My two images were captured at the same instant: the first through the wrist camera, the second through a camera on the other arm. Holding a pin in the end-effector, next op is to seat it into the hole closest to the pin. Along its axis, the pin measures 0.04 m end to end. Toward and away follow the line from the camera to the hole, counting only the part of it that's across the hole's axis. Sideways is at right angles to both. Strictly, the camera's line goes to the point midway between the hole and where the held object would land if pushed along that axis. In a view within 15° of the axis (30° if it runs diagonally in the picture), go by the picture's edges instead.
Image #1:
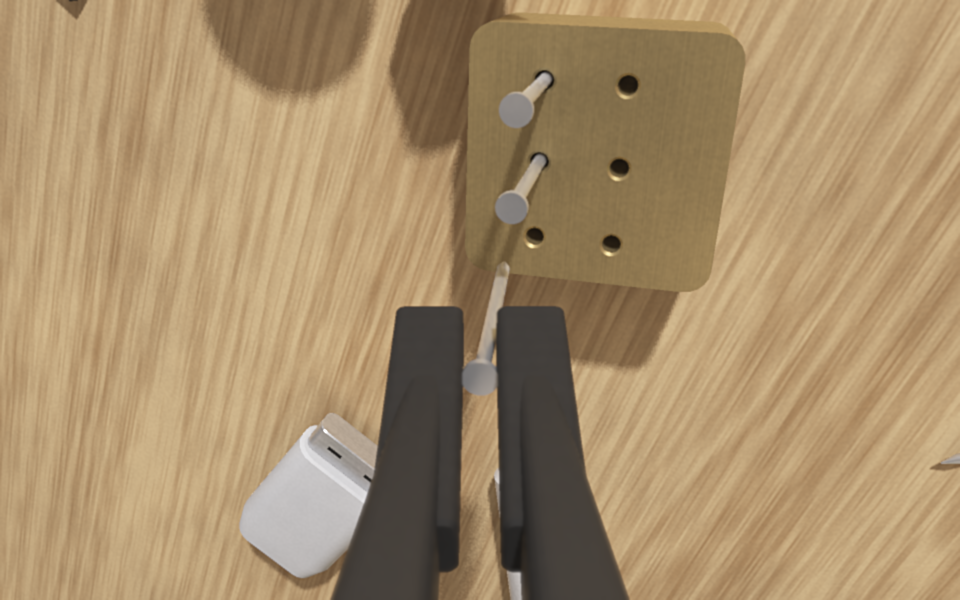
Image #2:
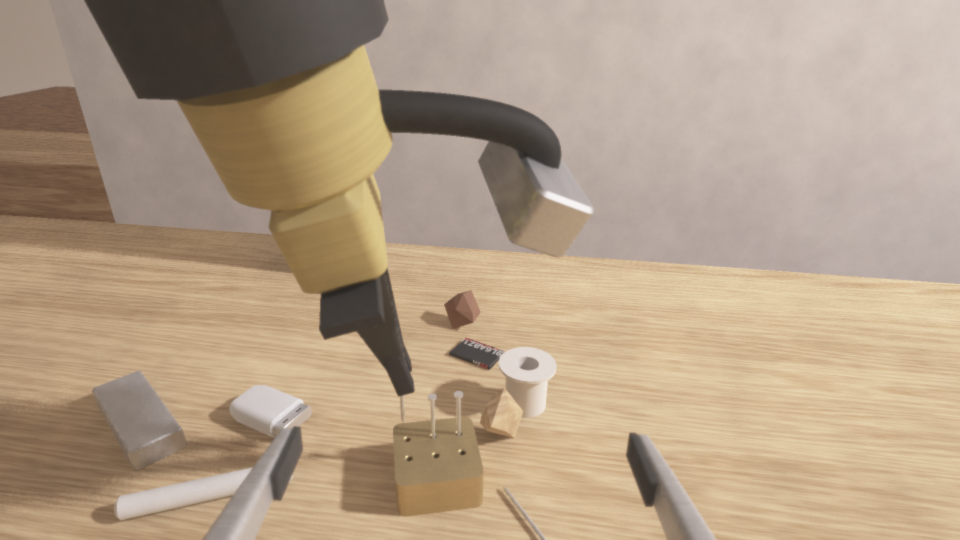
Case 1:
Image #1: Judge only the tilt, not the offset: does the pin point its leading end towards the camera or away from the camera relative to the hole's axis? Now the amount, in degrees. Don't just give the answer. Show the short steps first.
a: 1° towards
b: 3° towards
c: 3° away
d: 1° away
If it were straight, the pin would be seen about 24° from end-on
It's seen about 21° from end-on
Its rear end leans 24 - 21 = 3° towards the camera, so its leading end points away from the camera
So: c
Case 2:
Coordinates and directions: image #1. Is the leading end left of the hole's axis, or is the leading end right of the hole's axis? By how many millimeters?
2.7 mm left
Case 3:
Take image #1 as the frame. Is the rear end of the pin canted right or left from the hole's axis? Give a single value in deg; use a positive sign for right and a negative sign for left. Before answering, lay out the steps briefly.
Leading end at (504,262)
30 mm back along its center line: (487,342)
If it were straight, that would be at (463,342)
The difference has a component of 22.1 px right
At about 7.51 px/mm, that's 22.1 / 7.51 = 2.9 mm
Its rear end leans asin(2.9 / 30) = 6° that way, so its leading end points left
So: 6
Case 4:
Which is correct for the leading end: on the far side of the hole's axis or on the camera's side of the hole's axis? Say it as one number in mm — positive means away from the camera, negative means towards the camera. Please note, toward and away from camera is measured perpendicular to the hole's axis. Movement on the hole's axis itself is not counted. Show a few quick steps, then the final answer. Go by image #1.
Image #1: leading end at (504,262), hole at (534,237)
Image #2: leading end at (402,422), hole at (407,439)
Let g be the gap along the axis, d the offset away from image #1's camera, and s the offset to the right in image #1
s ≈ -2.7 mm
In image #1 it looks 5.9 mm out along the axis: 0.36 g + 0.93 d + 0.03 s = 5.9
In image #2 it looks 8.7 mm out along the axis: 0.73 g + 0.24 d - 0.64 s = 8.7
Solving: g = 8.5 mm, d = 3.1 mm
So: 3.1
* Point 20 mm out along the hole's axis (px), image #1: (514,280)
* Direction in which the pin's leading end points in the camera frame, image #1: [0.10, -0.40, 0.91]
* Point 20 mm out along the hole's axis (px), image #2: (405,409)
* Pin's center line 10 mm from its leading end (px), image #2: (402,408)
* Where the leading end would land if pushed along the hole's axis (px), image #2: (403,434)
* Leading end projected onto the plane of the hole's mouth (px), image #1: (513,244)
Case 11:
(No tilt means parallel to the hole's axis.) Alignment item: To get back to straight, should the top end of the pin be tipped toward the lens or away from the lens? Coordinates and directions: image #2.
The top end should be tipped 6° away from the lens.
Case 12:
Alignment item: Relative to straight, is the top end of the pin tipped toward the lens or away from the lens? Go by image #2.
The top end is tipped 6° toward the lens.
